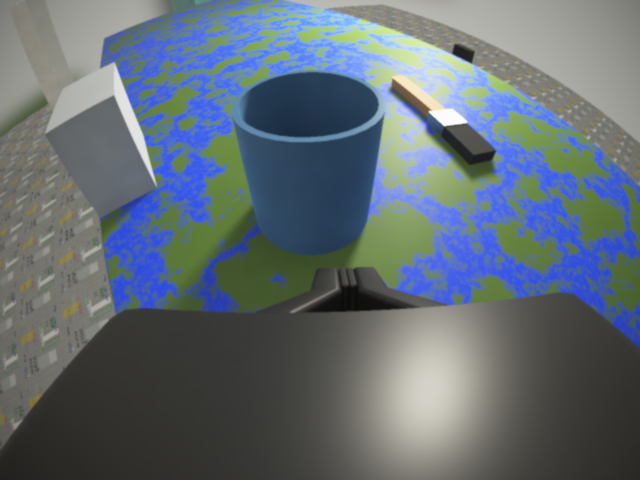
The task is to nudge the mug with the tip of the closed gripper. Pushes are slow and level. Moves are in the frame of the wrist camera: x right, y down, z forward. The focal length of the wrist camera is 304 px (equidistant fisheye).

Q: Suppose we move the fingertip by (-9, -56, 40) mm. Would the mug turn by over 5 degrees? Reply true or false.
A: false

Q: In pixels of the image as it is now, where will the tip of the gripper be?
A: (321, 173)

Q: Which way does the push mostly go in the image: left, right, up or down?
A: up

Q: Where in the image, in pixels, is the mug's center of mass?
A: (315, 163)

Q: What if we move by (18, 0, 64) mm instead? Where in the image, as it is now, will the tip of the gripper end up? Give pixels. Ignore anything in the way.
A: (366, 274)

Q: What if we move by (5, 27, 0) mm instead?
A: (355, 358)

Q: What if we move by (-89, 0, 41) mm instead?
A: (179, 277)

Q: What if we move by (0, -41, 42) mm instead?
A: (338, 202)

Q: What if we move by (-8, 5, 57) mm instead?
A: (322, 285)

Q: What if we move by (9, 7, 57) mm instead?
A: (352, 288)

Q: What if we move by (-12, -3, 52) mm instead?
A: (316, 271)

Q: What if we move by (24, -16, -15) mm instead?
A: (416, 254)
